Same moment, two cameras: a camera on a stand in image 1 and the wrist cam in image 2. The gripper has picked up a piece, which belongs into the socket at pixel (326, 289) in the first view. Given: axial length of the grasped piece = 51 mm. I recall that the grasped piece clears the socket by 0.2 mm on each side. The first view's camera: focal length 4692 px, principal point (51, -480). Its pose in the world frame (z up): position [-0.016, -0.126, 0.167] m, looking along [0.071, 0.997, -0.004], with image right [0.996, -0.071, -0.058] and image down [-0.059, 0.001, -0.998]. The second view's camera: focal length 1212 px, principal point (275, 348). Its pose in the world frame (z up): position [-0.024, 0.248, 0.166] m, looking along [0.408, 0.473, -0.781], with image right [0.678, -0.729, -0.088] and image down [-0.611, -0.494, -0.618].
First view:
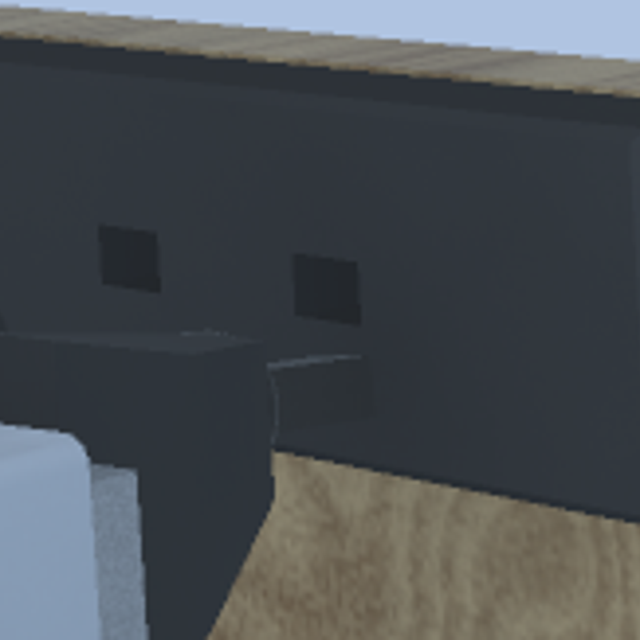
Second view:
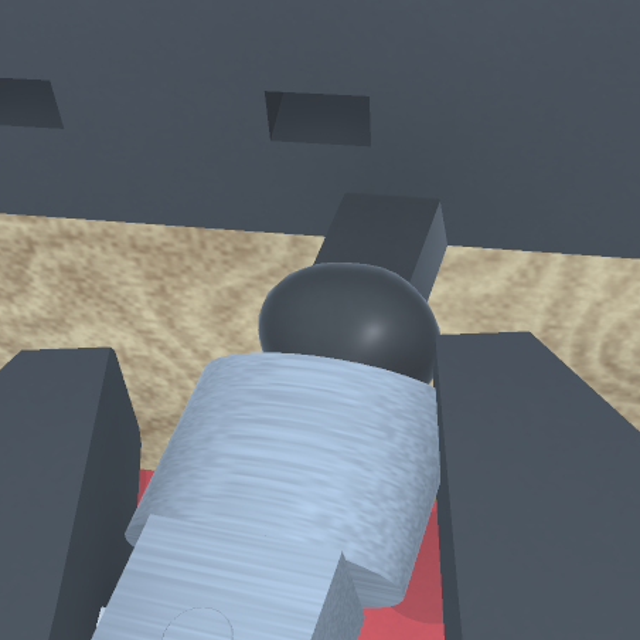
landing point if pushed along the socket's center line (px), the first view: (385, 378)
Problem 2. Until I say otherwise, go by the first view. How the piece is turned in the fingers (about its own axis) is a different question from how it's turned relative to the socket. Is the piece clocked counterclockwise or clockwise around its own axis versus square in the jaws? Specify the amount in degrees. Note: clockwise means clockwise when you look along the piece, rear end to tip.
8.3 degrees counterclockwise
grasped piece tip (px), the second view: (397, 216)
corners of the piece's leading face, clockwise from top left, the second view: (348, 192), (439, 198), (446, 240), (358, 233)
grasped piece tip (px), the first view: (349, 386)
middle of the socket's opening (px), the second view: (318, 119)
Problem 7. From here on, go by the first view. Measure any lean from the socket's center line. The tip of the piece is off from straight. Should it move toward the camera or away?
away
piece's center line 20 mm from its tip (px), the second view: (331, 380)
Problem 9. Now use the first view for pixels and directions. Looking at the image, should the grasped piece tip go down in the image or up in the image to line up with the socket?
up
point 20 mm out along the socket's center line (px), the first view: (157, 321)
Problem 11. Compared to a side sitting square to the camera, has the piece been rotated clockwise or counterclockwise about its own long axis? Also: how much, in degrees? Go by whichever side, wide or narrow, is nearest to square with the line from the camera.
3.8 degrees clockwise
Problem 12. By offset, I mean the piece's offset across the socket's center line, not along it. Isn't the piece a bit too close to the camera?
Yes
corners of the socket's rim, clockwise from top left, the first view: (291, 252), (357, 262), (361, 326), (295, 315)
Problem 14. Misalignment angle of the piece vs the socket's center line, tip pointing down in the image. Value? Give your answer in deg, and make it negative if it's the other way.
2.6
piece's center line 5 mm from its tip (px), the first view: (301, 393)
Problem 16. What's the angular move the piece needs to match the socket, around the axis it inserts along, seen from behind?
8.4 degrees clockwise
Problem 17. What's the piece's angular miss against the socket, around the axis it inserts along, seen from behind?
8.4 degrees counterclockwise
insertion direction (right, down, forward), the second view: [0.18, -0.78, 0.60]
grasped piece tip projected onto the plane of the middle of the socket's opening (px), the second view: (402, 183)
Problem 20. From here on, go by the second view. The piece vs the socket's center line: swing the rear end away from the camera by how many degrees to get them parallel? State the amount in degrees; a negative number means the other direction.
-1.1
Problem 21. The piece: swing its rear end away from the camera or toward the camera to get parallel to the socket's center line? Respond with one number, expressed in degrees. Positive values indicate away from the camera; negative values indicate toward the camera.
-1.1
